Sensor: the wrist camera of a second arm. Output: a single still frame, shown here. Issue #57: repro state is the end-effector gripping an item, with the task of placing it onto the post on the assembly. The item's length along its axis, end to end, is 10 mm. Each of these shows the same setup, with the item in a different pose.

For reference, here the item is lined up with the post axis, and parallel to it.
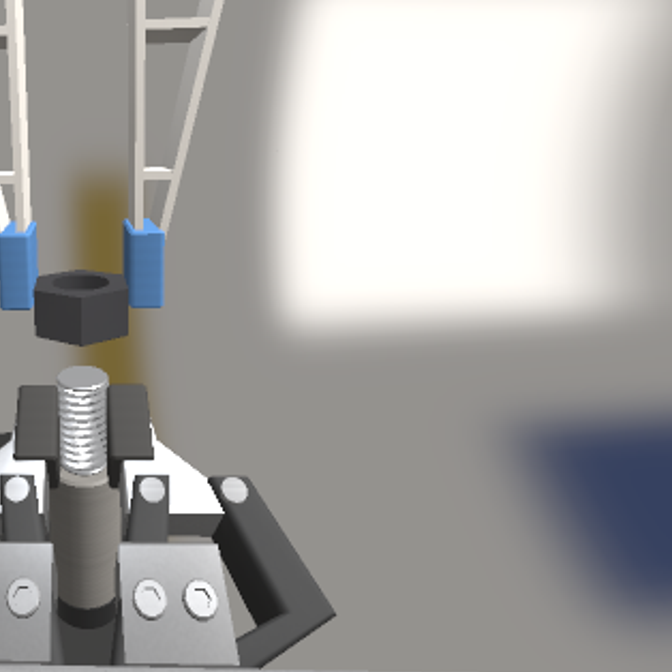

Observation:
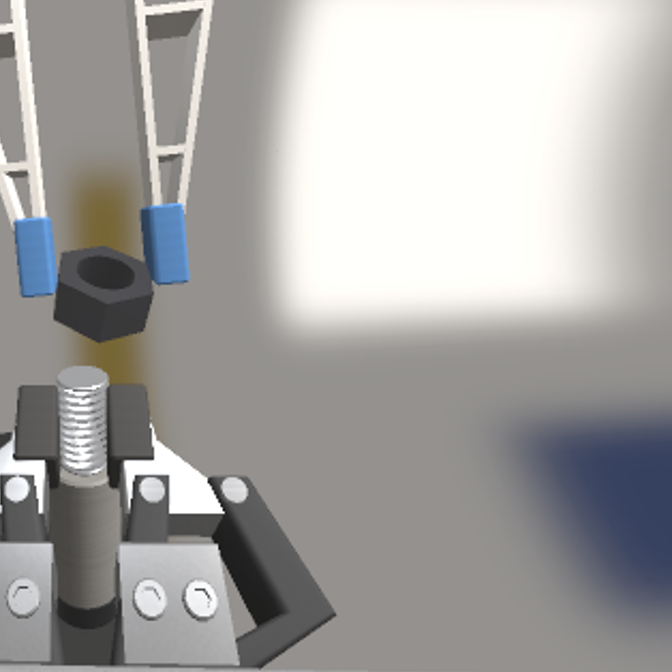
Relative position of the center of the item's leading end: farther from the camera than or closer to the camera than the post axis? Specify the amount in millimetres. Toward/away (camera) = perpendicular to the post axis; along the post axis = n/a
farther, 1.9 mm
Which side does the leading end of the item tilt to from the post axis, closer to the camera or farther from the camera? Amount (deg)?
farther, 19°
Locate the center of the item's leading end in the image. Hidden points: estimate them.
(97, 310)
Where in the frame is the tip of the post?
(82, 376)

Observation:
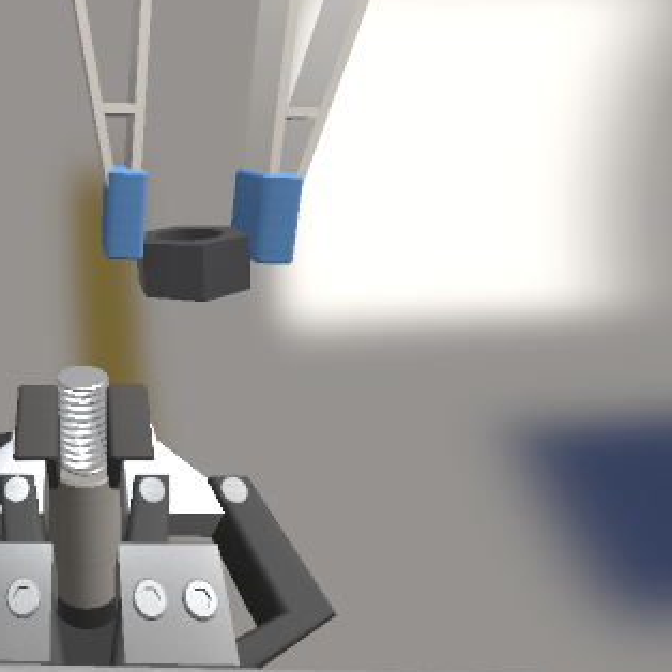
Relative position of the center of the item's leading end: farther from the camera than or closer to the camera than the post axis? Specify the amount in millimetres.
closer, 5.9 mm
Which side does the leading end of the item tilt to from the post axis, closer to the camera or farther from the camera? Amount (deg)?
0°
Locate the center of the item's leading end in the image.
(191, 285)
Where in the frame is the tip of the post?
(82, 376)

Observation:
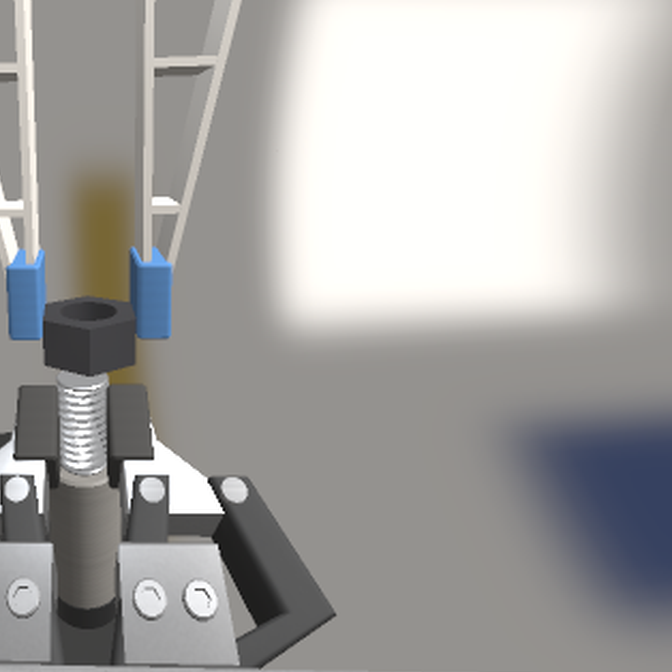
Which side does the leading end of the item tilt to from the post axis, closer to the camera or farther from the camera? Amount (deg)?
0°
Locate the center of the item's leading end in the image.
(89, 355)
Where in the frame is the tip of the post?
(82, 376)

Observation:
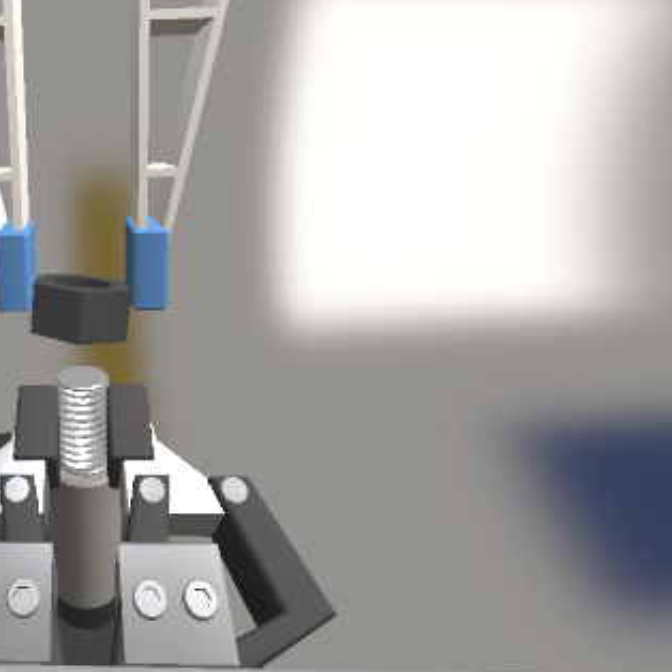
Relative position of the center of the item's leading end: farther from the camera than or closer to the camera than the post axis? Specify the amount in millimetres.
closer, 4.1 mm
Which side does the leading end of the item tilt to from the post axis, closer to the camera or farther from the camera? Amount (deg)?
closer, 6°
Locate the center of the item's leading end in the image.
(78, 330)
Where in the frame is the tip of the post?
(82, 376)

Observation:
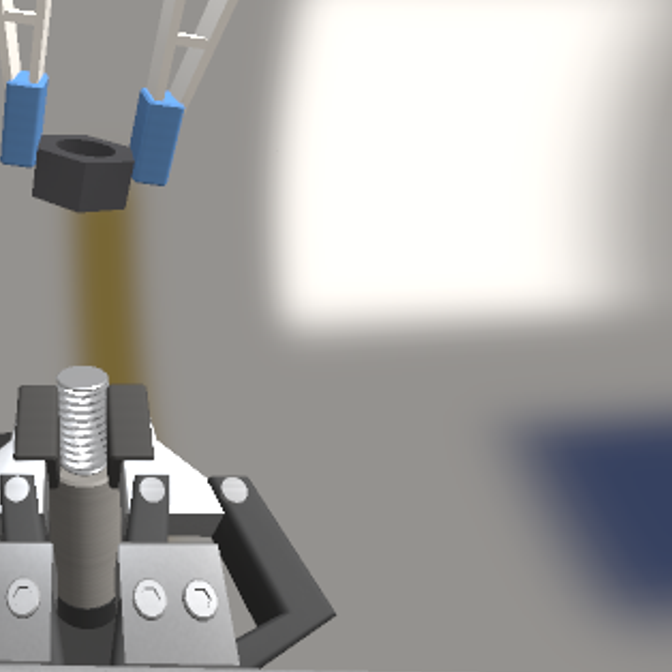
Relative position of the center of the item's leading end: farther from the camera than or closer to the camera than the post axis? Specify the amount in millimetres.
farther, 4.0 mm
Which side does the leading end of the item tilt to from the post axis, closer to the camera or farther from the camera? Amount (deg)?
farther, 14°
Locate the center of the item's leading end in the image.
(78, 194)
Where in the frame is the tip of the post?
(82, 376)

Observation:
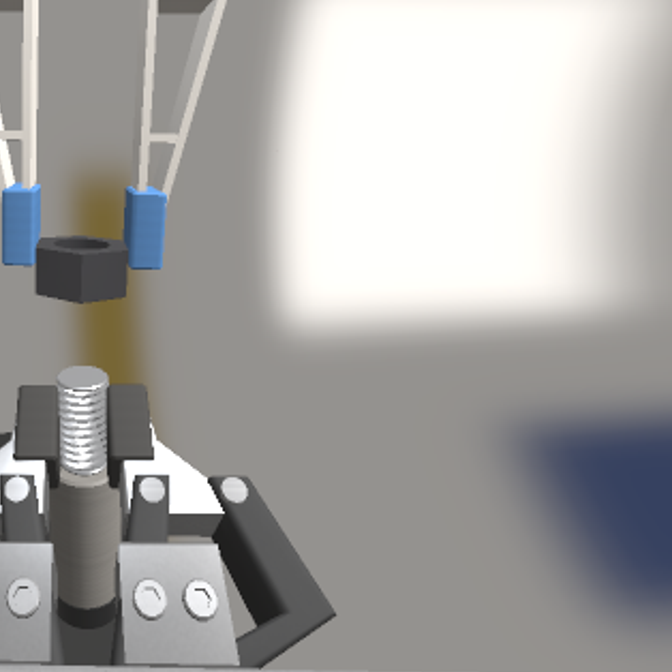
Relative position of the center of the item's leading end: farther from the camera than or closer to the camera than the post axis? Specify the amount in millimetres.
farther, 3.5 mm
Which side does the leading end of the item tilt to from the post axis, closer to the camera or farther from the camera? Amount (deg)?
closer, 1°
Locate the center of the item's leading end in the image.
(80, 289)
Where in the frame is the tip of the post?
(82, 376)
